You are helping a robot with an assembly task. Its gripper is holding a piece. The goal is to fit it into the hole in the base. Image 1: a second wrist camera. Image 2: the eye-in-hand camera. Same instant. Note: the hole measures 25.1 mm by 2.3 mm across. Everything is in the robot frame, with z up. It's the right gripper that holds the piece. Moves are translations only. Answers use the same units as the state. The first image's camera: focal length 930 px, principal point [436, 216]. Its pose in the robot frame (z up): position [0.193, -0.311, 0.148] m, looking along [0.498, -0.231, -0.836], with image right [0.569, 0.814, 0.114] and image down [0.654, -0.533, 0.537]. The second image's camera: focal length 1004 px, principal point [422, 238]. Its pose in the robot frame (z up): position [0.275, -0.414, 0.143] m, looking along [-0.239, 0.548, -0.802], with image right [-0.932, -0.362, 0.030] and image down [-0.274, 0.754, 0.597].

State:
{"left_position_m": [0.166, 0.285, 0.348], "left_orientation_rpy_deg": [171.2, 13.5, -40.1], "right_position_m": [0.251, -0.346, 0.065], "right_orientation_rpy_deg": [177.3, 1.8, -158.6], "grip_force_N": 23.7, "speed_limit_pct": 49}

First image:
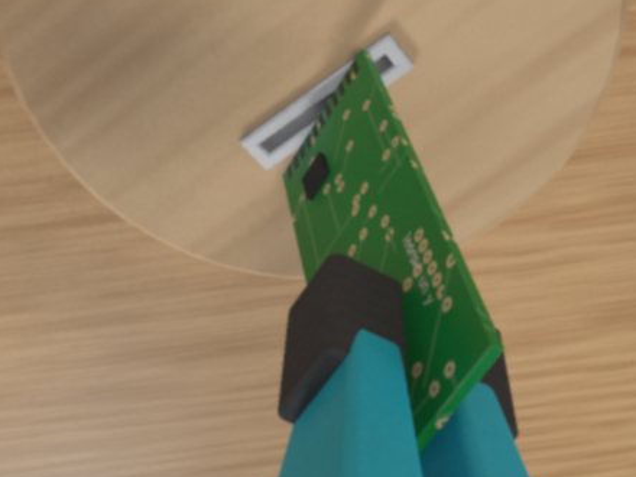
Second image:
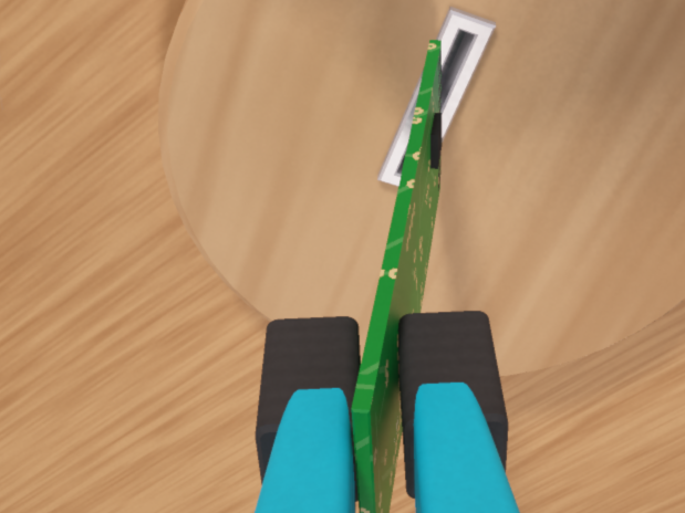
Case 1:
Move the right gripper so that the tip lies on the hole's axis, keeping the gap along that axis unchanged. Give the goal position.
[0.251, -0.346, 0.065]
